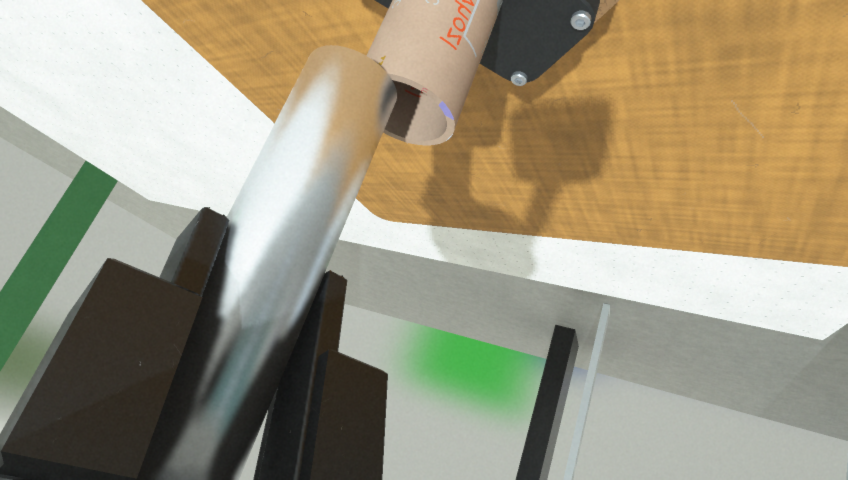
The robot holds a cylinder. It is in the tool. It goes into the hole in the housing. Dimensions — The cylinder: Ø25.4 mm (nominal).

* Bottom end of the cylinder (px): (352, 82)
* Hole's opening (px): (402, 112)
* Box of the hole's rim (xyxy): [359, 79, 446, 140]
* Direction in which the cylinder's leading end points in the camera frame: [0.30, -0.89, 0.35]

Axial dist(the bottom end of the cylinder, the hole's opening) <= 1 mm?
Yes
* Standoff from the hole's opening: 0.6 mm
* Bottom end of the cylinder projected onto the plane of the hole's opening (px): (353, 80)
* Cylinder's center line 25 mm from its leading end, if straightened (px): (315, 159)

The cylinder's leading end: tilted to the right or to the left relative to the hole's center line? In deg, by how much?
1 deg left

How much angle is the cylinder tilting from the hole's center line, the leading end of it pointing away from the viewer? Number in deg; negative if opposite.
2

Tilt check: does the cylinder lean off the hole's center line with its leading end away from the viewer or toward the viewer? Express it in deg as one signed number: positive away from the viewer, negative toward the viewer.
2

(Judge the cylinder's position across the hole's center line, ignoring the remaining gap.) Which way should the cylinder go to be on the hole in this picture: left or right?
right

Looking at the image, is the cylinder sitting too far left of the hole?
Yes

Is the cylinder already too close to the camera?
Yes
